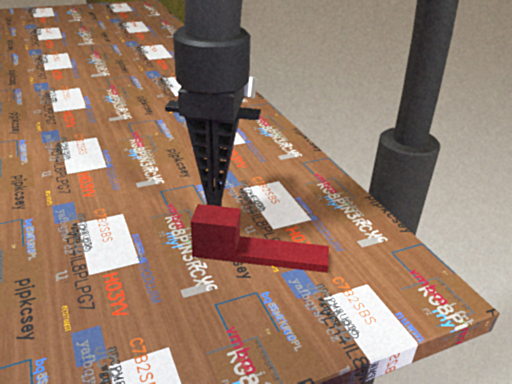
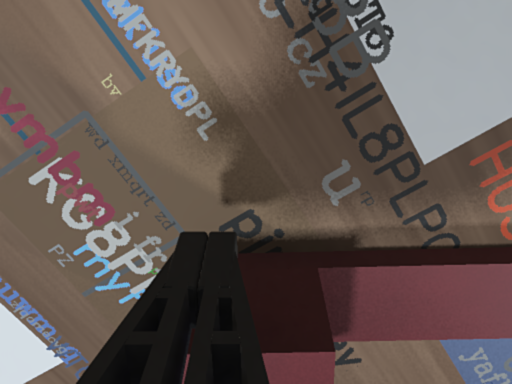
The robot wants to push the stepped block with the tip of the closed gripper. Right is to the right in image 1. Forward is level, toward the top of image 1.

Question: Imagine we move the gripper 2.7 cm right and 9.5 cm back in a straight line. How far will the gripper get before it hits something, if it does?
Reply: About 1.6 cm
